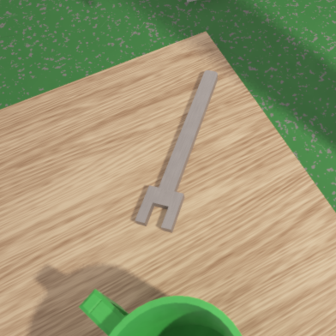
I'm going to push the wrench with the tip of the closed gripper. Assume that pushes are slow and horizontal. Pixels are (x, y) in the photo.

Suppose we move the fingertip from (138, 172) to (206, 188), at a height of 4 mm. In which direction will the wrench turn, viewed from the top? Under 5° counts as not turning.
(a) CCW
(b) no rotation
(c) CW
a
